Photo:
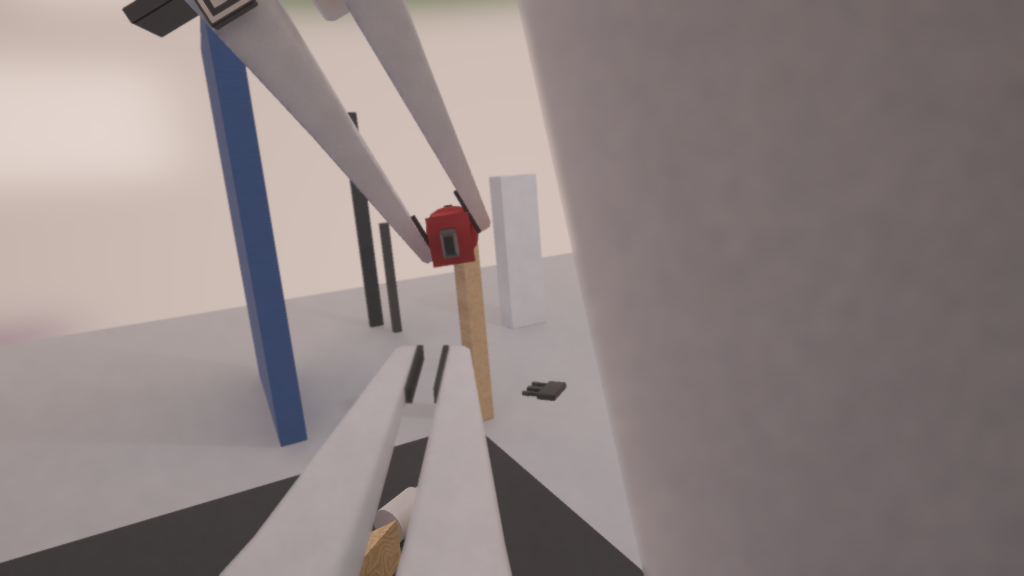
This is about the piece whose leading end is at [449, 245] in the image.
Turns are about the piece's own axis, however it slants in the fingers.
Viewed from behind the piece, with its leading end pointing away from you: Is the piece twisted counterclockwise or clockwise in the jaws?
Counterclockwise
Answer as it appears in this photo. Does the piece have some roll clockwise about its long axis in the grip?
Yes
